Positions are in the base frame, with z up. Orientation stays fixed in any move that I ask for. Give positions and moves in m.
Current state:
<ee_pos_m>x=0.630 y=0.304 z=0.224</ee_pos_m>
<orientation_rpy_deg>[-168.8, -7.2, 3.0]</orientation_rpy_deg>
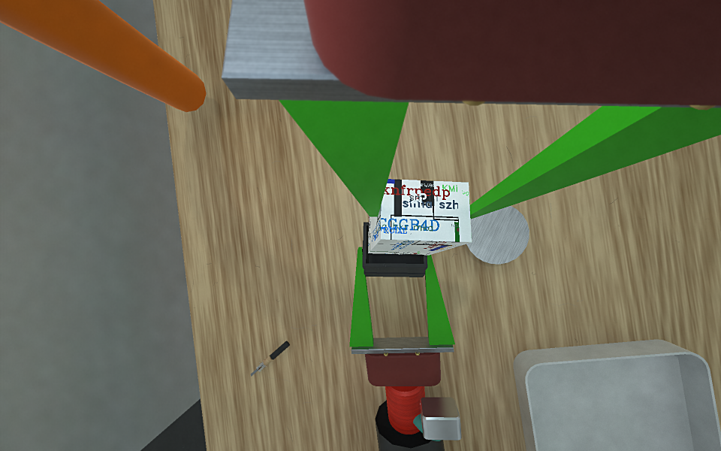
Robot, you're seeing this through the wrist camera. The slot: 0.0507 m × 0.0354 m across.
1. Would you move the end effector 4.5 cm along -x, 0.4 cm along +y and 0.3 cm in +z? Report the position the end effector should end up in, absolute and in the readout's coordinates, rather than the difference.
x=0.585 y=0.308 z=0.227
